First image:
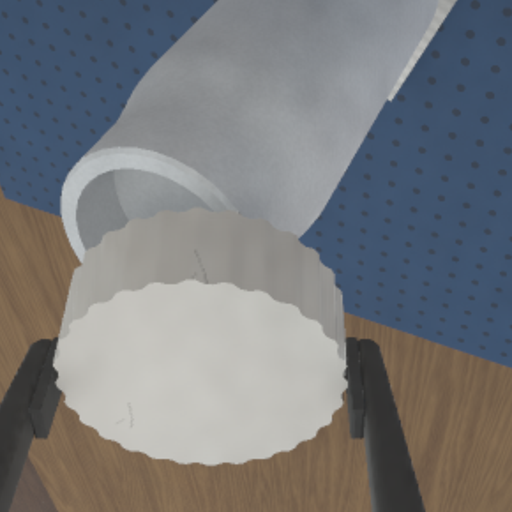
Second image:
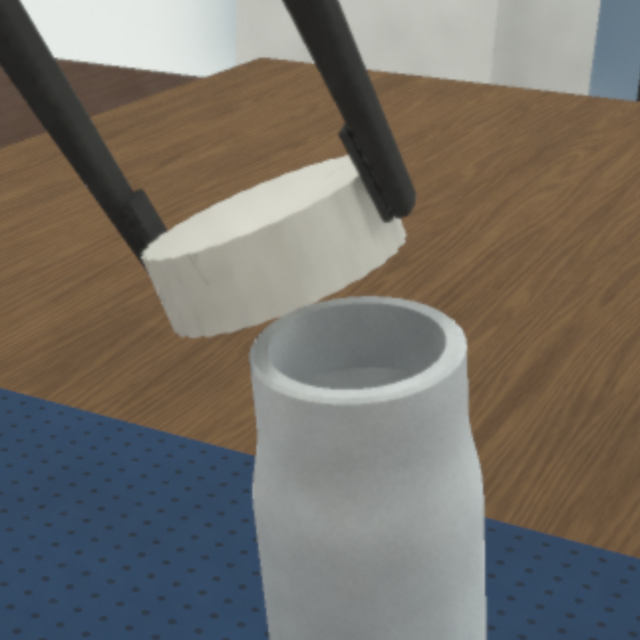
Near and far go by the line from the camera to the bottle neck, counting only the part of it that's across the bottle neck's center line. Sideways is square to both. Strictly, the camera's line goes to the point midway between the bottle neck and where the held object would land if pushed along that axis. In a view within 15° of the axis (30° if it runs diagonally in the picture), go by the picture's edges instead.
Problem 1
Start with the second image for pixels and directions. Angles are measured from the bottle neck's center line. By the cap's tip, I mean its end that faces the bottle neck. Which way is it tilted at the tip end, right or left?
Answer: right
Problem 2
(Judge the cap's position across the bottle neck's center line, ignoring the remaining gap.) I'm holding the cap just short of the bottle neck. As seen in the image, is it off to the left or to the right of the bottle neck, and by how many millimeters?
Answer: To the left, 11.3 mm
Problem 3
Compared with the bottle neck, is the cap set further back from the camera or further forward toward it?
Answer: Further back
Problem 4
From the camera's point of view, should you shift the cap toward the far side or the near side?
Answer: The near side
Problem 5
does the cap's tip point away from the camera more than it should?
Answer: no
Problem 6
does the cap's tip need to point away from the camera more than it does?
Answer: yes
